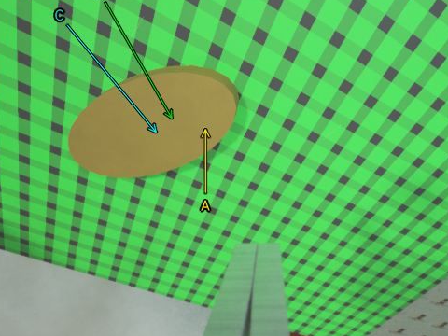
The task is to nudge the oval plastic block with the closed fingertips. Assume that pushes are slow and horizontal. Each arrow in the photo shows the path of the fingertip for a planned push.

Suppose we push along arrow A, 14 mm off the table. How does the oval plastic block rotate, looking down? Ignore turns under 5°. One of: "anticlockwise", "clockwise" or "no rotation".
anticlockwise
